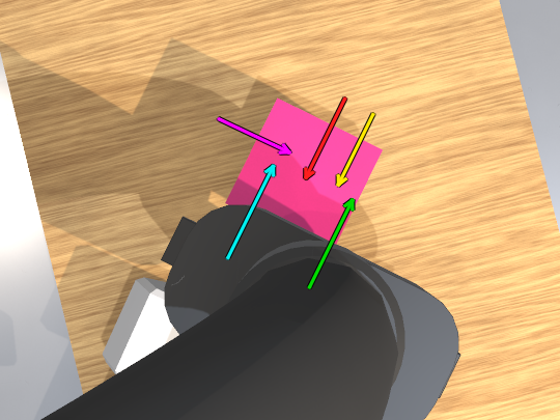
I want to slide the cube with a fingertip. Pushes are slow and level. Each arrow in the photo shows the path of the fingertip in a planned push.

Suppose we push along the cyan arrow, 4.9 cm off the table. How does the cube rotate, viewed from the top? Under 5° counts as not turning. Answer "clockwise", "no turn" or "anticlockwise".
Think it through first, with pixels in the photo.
The push goes from (227, 258) to (273, 166).
In the photo, it goes mostly up.
The center of mass is at (303, 178).
The push's line passes left of the center of mass.
Pushing up, left of the center of mass, turns it clockwise.
Answer: clockwise
